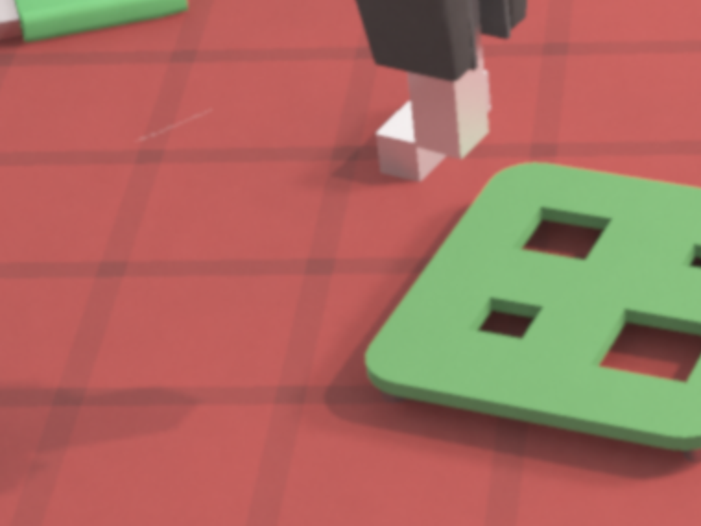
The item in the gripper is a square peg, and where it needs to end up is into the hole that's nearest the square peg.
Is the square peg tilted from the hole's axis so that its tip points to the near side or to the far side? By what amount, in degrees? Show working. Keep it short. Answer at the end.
Tip at [451, 139]
10 mm back along its center line: [447, 88]
If it were straight, that would be at [446, 87]
The difference has a component of 1.2 px to the near side
At about 3.11 px/mm, that's 1.2 / 3.11 = 0.4 mm
Its tail end leans asin(0.4 / 10) = 2° that way, so its tip points to the far side
Answer: far side, 2°
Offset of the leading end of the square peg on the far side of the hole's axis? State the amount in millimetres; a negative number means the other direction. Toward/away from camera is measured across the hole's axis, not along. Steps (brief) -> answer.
Tip at [451, 139], hole at [506, 317]
Gap along the axis ≈ 39.7 mm
Pushed straight in, it lands at [469, 332]
Its miss has a component of 11.4 px to the near side
Scale that way ≈ 3.31 px/mm
Offset = 11.4 / 3.31 = 3.4 mm
Answer: -3.4
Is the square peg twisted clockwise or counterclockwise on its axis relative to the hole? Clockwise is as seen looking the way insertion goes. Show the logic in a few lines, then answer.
Across its tip, its midline runs from [428, 132] to [474, 145]
Matched to the hole, that would run from [426, 134] to [476, 143]
So it's rolled about 8° clockwise
Answer: clockwise
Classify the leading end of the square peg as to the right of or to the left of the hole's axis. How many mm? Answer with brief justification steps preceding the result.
Tip at [451, 139], hole at [506, 317]
Gap along the axis ≈ 39.7 mm
Pushed straight in, it lands at [469, 332]
Its miss has a component of 37.7 px left
Scale that way ≈ 5.69 px/mm
Offset = 37.7 / 5.69 = 6.6 mm
Answer: left, 6.6 mm
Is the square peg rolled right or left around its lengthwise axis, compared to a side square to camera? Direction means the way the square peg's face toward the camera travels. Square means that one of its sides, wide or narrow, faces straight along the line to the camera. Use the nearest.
left
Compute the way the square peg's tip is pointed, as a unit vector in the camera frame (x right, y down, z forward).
[0.05, 0.77, 0.63]
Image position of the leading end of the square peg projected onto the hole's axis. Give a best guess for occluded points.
[490, 125]
